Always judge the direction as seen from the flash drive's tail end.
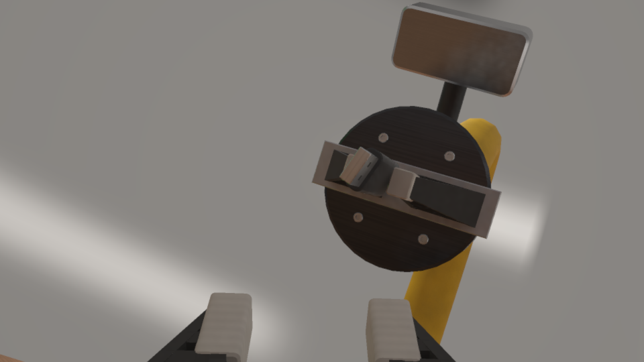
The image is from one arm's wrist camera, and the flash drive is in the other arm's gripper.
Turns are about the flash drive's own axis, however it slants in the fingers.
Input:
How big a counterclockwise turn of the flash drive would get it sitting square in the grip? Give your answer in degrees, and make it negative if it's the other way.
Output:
-18
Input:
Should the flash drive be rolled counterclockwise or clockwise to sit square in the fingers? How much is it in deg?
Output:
Clockwise, 18 degrees
